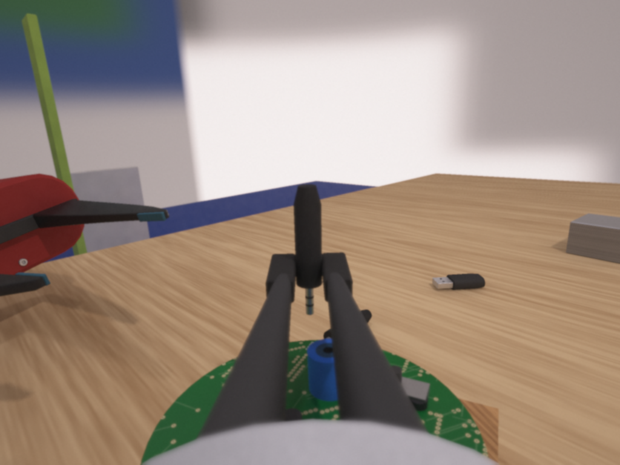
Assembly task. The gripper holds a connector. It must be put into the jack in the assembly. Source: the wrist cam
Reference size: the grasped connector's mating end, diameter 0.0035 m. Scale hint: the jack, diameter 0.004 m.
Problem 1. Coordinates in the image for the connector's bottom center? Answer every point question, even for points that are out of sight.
(309, 313)
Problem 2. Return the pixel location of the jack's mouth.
(328, 350)
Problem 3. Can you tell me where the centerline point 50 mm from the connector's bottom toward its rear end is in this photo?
(307, 194)
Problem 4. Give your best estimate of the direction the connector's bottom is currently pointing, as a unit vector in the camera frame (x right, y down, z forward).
[0.02, 0.95, 0.31]
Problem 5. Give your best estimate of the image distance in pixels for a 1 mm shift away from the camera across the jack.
1.6
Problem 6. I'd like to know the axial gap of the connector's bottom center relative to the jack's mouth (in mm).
1.6 mm
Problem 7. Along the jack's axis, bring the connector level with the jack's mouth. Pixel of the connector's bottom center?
(310, 317)
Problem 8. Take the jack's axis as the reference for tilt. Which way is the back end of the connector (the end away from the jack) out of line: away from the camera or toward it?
Toward it
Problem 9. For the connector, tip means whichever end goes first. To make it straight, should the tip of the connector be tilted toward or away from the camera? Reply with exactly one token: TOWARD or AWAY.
TOWARD
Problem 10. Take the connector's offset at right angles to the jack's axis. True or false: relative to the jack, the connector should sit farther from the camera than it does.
False
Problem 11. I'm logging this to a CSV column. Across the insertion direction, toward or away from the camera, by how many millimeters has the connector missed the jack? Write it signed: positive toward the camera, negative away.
-24.2
